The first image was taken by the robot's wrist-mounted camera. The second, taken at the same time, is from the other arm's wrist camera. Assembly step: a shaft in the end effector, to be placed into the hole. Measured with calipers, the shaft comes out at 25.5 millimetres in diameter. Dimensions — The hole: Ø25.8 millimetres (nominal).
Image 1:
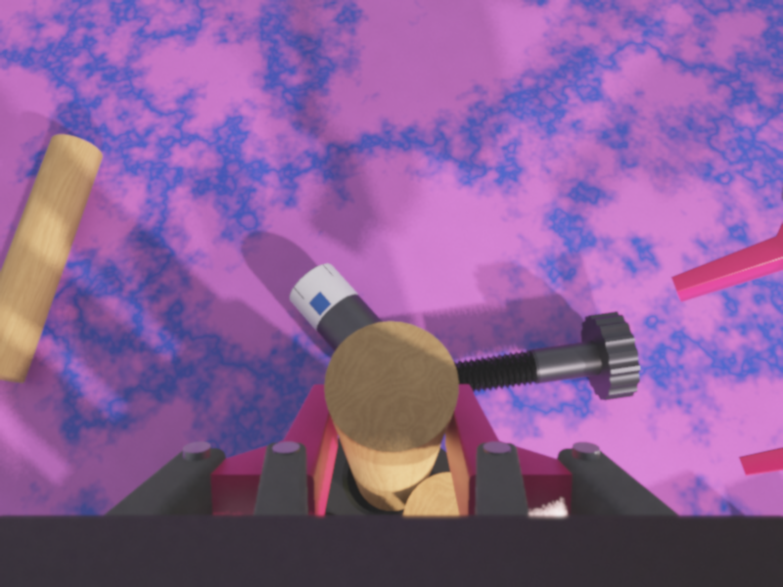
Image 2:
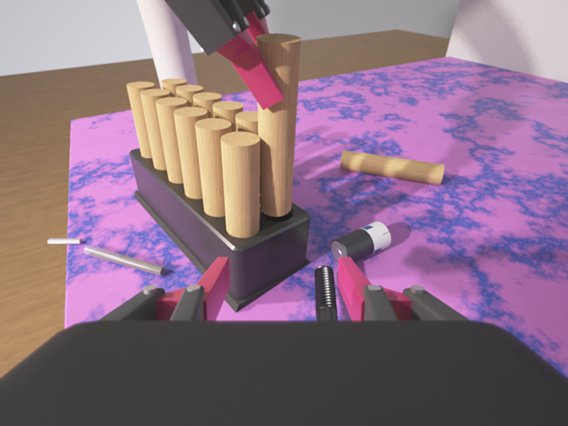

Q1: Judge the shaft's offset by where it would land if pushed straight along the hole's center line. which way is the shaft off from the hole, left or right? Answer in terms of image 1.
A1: right
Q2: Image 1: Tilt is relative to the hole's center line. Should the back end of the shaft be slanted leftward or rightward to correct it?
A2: It should be slanted leftward.
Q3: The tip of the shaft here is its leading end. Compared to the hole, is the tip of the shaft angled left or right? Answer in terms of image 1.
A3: Left.
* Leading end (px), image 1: [391, 473]
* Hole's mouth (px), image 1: [380, 476]
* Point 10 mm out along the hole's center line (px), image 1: [377, 472]
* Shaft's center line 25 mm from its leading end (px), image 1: [391, 463]
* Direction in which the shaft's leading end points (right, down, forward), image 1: [0.00, 0.39, 0.92]
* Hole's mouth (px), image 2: [276, 211]
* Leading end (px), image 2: [275, 206]
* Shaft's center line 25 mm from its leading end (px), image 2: [276, 180]
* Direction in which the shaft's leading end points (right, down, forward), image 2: [-0.03, 0.77, 0.64]
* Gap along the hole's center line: 8.3 mm
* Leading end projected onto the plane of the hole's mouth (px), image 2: [275, 214]
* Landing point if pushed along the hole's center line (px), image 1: [393, 476]
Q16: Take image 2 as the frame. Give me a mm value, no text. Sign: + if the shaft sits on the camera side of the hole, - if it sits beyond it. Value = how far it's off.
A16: 4.8
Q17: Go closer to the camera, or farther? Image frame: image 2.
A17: Farther.
